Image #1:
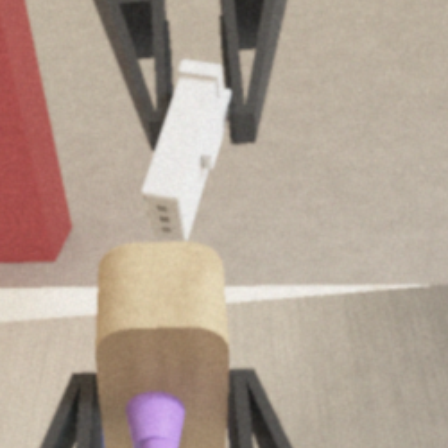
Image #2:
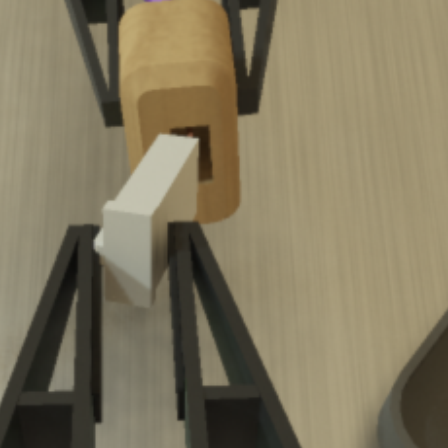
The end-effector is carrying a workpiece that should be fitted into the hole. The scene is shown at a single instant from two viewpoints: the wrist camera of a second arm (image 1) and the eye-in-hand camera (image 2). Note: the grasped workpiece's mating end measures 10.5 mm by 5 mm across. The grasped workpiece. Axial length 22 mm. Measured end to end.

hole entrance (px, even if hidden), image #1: (153, 314)
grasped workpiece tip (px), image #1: (164, 219)
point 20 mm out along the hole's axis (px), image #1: (152, 216)
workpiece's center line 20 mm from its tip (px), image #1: (201, 101)
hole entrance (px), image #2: (191, 156)
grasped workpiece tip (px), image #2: (179, 172)
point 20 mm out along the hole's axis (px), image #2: (200, 264)
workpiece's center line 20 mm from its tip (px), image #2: (132, 251)
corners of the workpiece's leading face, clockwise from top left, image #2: (160, 132), (199, 137), (197, 211), (159, 206)
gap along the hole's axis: 10.7 mm
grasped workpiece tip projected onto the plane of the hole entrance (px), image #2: (175, 117)
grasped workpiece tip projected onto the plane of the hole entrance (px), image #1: (165, 274)

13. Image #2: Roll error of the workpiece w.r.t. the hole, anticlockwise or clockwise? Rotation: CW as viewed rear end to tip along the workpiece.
clockwise

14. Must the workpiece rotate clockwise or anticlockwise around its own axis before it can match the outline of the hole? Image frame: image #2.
anticlockwise

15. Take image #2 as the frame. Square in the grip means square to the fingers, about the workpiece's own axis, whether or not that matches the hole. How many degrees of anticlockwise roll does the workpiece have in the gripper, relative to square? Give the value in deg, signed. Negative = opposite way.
-2

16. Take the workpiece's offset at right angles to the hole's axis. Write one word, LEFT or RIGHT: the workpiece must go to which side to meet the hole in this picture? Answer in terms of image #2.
RIGHT

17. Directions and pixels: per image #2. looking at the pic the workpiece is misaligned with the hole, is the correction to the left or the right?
to the right

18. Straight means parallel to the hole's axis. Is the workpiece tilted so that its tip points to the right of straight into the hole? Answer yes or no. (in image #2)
yes

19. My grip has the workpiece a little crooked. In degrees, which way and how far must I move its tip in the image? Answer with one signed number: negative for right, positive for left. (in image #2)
17°

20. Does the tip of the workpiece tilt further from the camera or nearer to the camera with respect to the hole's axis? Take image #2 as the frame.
further

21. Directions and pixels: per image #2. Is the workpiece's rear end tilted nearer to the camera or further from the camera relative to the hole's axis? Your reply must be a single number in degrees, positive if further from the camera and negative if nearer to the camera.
-18

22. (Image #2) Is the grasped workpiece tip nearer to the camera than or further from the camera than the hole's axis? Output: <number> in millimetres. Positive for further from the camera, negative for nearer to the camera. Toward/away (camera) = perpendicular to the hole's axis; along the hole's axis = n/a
-7.2

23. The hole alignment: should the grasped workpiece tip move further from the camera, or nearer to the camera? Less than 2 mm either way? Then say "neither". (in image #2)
further

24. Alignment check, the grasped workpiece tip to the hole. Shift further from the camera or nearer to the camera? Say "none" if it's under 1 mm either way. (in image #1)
further

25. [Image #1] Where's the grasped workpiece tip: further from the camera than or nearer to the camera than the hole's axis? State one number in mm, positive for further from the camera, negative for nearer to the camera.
-7.3
